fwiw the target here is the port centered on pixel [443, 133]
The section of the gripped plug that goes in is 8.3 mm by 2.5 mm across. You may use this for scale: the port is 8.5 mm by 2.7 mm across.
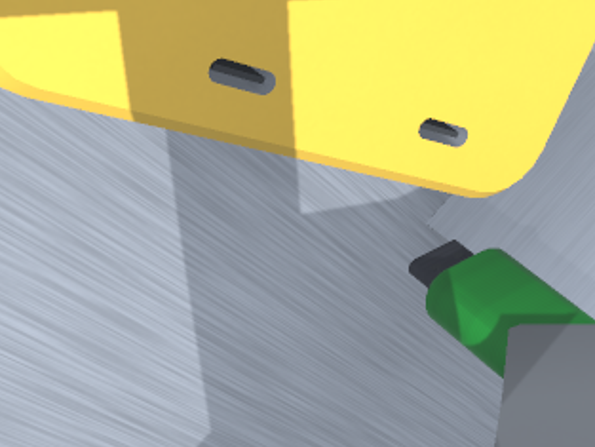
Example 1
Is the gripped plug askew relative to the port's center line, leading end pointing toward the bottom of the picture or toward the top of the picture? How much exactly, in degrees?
0°
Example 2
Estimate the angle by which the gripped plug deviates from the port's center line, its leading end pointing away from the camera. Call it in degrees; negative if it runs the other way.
0
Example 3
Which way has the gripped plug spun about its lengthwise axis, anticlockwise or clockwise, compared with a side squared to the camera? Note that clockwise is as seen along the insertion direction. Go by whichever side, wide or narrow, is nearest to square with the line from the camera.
Clockwise
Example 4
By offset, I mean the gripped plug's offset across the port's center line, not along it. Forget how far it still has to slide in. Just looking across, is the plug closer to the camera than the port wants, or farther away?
farther away
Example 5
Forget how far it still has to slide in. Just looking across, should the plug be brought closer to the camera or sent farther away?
closer
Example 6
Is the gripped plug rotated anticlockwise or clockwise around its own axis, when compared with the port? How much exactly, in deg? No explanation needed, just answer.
35° anticlockwise
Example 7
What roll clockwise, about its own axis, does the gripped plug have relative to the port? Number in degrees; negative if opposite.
-35
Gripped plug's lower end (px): [432, 256]
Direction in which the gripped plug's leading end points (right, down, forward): [-0.65, -0.53, 0.54]
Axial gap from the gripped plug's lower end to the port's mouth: 0.15 cm
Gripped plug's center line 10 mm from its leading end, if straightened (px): [479, 293]
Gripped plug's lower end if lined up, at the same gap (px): [450, 138]
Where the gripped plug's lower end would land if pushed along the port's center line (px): [426, 251]
